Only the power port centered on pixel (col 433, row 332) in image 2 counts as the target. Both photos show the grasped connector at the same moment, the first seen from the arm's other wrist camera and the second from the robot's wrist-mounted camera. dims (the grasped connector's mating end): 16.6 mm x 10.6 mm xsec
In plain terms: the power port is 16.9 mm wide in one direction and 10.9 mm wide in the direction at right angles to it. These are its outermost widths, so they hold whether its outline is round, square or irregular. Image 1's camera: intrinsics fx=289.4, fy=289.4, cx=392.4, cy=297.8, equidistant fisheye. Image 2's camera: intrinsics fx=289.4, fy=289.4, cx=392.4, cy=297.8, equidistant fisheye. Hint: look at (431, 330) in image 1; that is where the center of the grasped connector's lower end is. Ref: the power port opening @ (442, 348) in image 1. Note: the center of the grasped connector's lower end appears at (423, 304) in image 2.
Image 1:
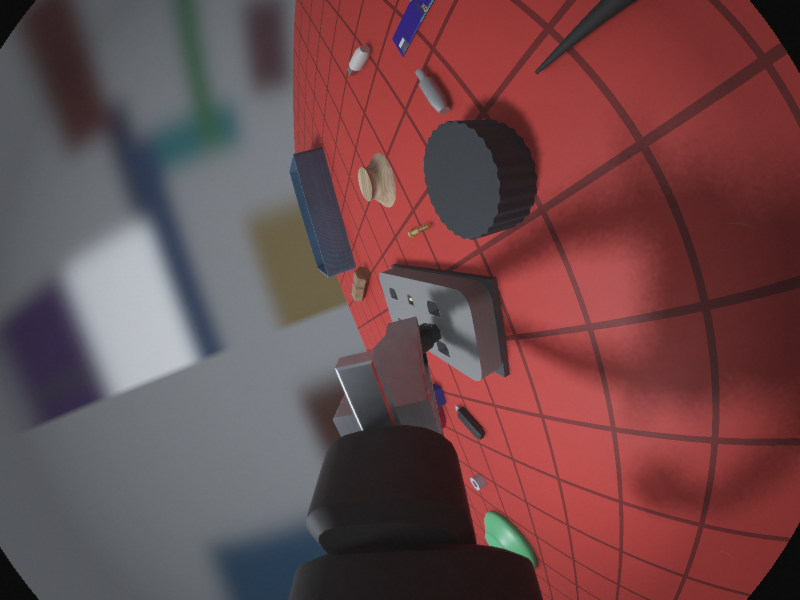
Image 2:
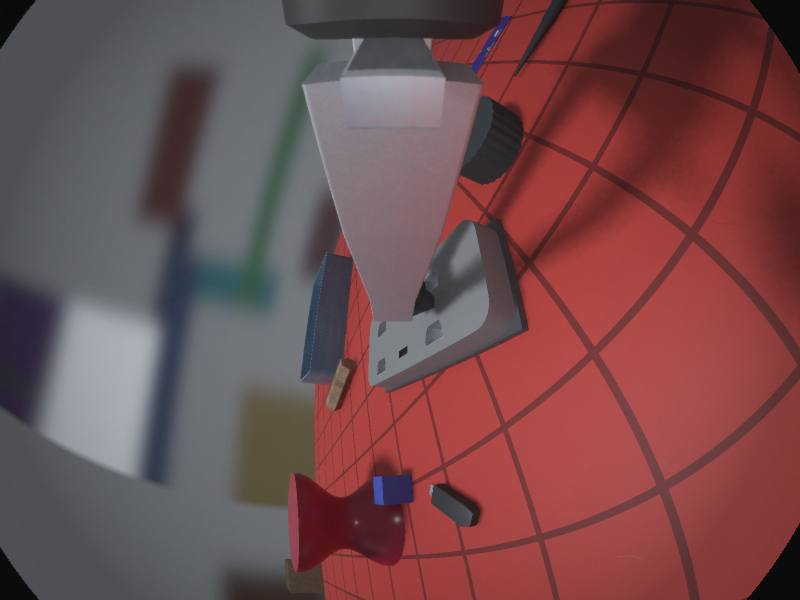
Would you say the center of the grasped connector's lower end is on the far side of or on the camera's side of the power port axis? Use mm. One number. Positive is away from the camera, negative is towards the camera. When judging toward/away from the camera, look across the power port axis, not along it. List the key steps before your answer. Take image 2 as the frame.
Image 2: leading end at (423, 304), power port at (433, 332)
Image 1: leading end at (431, 330), power port at (442, 348)
Let g be the gap along the axis, d the offset away from image 2's camera, and s the offset downward in image 2
s ≈ -14.5 mm
In image 2 it looks 8.4 mm out along the axis: 0.87 g + 0.5 d + 0.03 s = 8.4
In image 1 it looks -14.9 mm across the axis (down is positive): -0.85 d + 0.53 s = -14.9
Solving: g = 5.3 mm, d = 8.5 mm
Answer: 8.5

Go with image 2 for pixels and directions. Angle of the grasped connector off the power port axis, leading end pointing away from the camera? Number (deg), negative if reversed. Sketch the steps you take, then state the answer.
Leading end at (423, 304)
10 mm back along its center line: (411, 297)
If it were straight, that would be at (407, 300)
The difference has a component of 2.1 px towards the camera
At about 0.75 px/mm, that's 2.1 / 0.75 = 2.8 mm
Its rear end leans asin(2.8 / 10) = 16° that way, so its leading end points away from the camera
Answer: 16

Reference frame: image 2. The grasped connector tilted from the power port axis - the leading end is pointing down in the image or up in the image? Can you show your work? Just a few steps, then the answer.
Leading end at (423, 304)
10 mm back along its center line: (411, 297)
If it were straight, that would be at (407, 300)
The difference has a component of 3.7 px up in the image
At about 1.81 px/mm, that's 3.7 / 1.81 = 2.0 mm
Its rear end leans asin(2.0 / 10) = 12° that way, so its leading end points down in the image
Answer: Down
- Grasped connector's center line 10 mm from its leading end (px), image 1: (422, 336)
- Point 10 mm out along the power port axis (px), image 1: (431, 353)
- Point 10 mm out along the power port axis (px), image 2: (417, 329)
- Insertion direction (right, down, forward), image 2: [0.91, 0.20, 0.36]
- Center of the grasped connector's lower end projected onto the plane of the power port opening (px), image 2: (430, 305)
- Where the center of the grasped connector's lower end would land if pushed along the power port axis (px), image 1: (437, 327)
